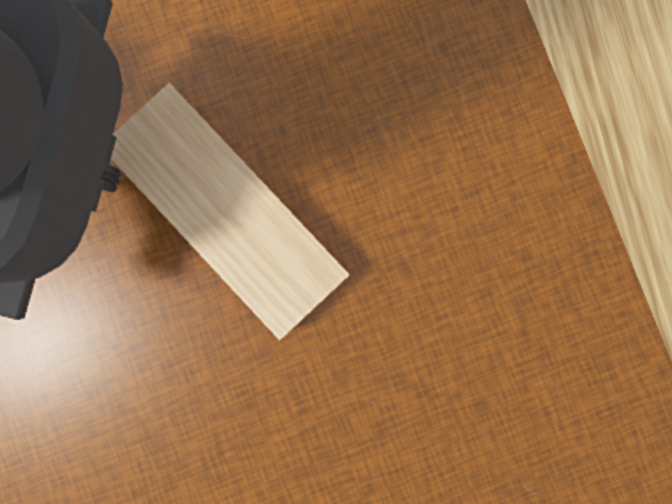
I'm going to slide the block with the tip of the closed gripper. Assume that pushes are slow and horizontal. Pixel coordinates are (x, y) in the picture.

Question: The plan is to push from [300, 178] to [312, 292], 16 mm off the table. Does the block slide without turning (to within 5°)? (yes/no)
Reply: no

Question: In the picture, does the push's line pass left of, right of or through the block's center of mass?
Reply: Right of it

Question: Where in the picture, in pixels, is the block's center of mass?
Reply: [228, 213]
